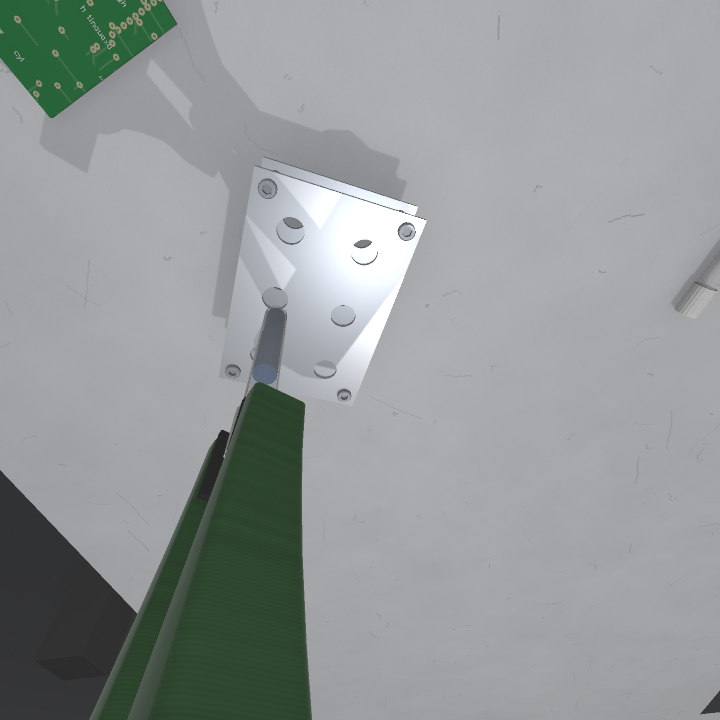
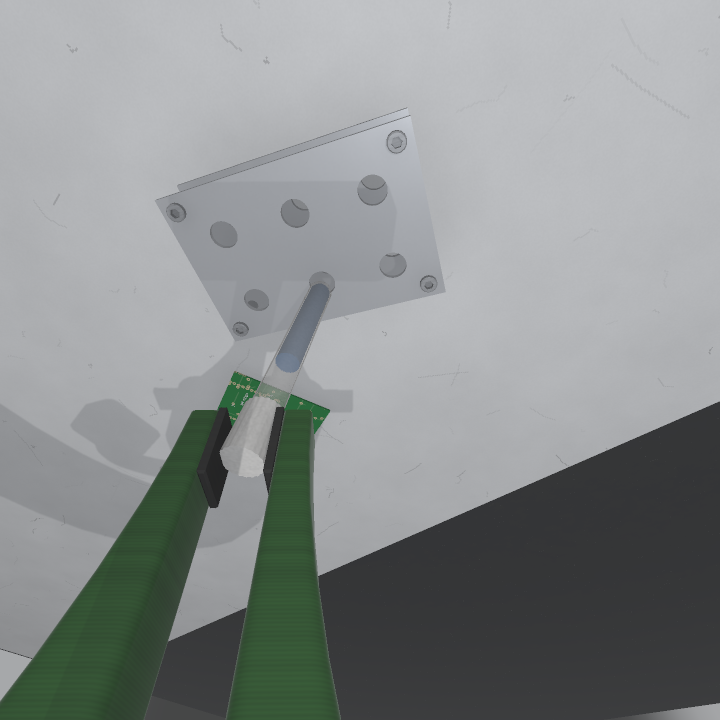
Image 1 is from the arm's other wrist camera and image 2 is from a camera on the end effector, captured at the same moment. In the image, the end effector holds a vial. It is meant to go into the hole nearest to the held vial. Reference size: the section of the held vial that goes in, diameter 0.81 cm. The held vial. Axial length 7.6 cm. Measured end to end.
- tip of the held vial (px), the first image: (276, 314)
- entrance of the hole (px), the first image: (275, 298)
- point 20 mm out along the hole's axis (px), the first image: (267, 324)
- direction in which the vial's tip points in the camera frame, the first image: [-0.09, -0.47, 0.88]
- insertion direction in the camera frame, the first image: [-0.04, -0.55, 0.84]
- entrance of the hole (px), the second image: (322, 283)
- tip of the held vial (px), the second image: (321, 290)
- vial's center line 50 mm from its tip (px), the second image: (278, 382)
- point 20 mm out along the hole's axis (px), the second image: (315, 310)
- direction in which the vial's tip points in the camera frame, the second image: [0.15, -0.59, 0.79]
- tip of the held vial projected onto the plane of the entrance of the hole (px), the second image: (324, 278)
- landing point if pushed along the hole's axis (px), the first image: (279, 303)
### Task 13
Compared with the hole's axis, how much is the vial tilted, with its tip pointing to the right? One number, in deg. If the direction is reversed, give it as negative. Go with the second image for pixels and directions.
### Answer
+5
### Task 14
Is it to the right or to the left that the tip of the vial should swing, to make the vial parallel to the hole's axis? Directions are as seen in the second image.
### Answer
left
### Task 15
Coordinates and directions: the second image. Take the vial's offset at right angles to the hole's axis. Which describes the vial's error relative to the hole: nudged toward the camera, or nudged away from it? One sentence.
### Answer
It's nudged toward the camera.
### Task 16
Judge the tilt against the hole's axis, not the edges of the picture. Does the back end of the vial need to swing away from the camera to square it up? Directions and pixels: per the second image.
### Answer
No
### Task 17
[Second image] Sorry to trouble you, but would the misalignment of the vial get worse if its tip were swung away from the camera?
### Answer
No
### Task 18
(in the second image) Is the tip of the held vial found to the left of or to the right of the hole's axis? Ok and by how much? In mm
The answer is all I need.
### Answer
right, 0.2 mm
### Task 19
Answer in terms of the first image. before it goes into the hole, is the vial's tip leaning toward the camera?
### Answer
no
